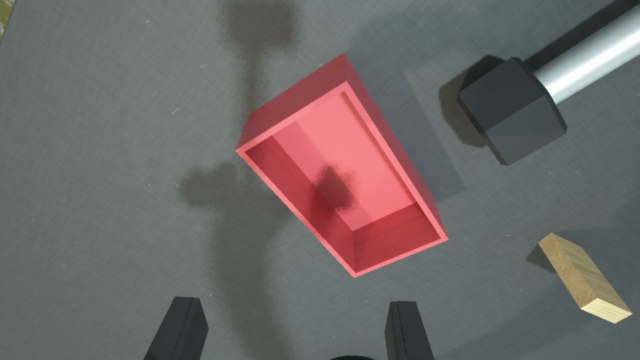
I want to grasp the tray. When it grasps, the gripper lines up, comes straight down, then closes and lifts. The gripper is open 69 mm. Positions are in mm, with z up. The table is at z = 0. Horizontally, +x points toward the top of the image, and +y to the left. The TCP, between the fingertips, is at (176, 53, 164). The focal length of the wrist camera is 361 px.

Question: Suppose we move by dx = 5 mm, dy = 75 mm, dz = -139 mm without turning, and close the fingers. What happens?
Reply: A finger hits the tray on the way in.
